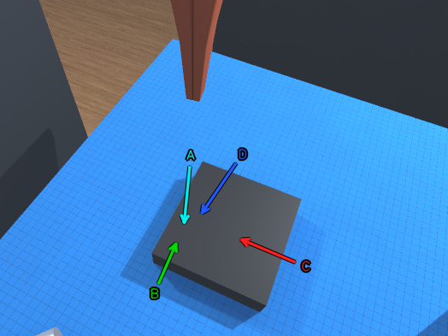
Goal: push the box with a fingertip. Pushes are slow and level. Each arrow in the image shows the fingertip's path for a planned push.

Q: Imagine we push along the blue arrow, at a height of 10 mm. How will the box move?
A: It slides, and turns counterclockwise by about 30° (seen from above).
